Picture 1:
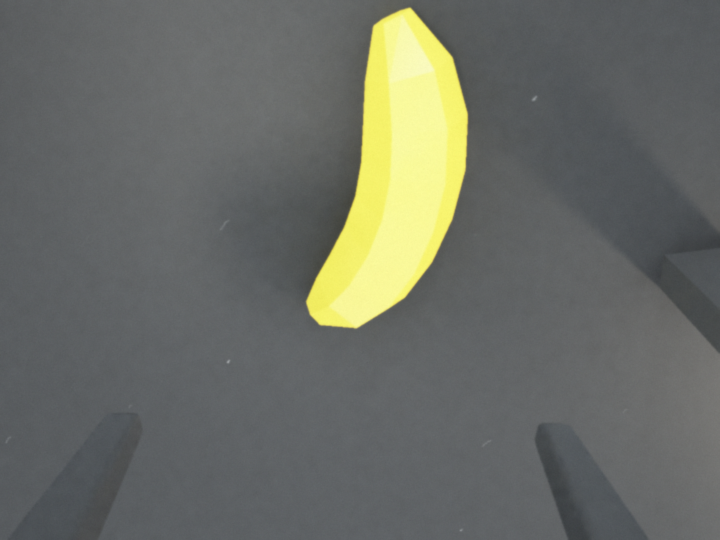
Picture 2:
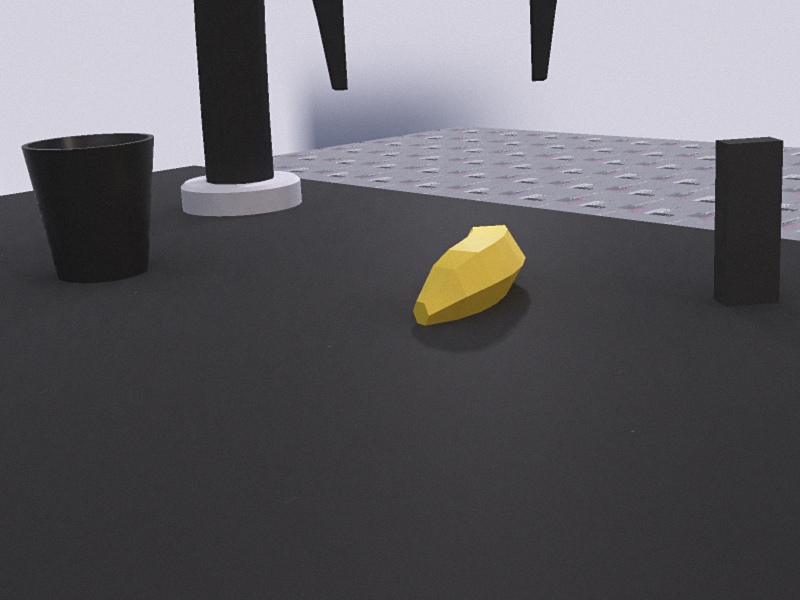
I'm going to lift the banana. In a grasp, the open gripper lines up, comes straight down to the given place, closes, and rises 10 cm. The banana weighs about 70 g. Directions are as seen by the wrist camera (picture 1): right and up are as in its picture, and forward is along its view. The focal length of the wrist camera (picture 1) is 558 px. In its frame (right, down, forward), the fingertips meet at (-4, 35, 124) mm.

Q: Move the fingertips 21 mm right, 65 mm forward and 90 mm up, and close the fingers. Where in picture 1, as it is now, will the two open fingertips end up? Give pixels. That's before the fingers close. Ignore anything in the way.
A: (278, 104) and (537, 113)

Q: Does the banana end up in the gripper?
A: Yes

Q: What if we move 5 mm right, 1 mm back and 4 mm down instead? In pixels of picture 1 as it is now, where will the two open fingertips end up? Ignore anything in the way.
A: (162, 443) and (560, 452)

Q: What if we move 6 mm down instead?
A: (141, 449) and (536, 458)
